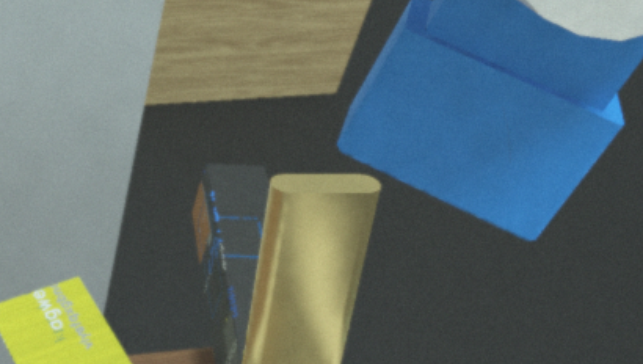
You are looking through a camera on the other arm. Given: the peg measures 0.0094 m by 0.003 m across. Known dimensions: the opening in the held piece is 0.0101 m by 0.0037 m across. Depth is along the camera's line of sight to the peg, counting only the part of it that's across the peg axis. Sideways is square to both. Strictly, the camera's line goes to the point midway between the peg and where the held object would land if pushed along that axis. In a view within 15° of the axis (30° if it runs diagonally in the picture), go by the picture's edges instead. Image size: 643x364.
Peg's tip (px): (325,183)
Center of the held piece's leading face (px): (435,171)
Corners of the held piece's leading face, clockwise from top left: (349,106), (531,191), (533,246), (333,150)
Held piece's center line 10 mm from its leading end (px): (510,57)
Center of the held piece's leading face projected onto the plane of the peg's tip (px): (415,247)
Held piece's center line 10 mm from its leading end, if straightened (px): (467,48)
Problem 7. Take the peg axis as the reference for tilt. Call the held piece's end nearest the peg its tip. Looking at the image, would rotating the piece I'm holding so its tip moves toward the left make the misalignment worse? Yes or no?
Yes
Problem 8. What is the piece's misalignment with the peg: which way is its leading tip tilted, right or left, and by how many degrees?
Left, 17 degrees
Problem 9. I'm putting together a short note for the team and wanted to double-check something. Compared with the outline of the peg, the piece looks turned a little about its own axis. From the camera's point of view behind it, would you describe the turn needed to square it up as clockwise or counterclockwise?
Counterclockwise
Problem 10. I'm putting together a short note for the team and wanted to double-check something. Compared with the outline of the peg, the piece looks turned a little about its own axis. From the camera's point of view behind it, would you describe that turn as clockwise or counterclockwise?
Clockwise
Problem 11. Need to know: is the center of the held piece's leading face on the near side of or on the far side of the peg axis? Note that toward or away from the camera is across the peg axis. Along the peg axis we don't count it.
Near side
